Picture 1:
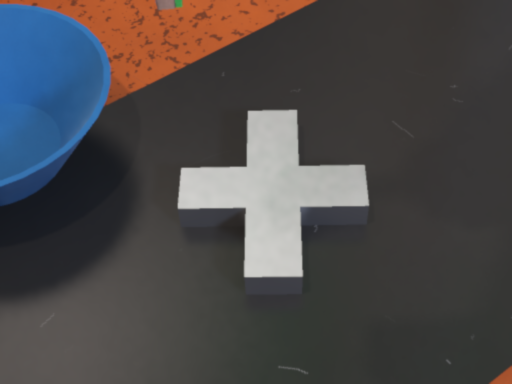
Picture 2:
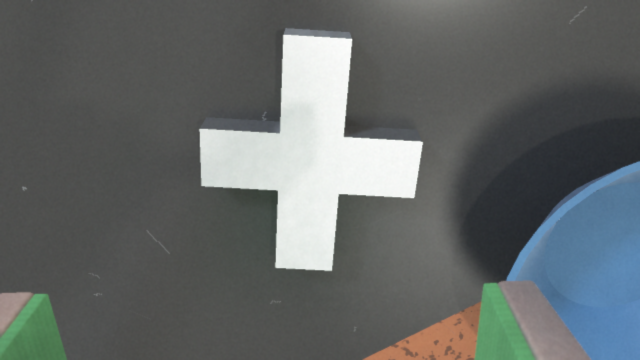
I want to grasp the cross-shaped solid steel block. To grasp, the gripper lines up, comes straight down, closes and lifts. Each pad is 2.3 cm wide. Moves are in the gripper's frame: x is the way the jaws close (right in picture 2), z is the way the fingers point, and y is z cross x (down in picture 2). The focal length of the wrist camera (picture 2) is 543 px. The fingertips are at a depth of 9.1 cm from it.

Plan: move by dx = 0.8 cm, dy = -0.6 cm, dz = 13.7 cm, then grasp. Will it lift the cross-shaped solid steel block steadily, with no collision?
No

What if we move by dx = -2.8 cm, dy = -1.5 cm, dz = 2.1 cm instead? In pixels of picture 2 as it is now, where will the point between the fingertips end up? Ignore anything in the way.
[127, 211]
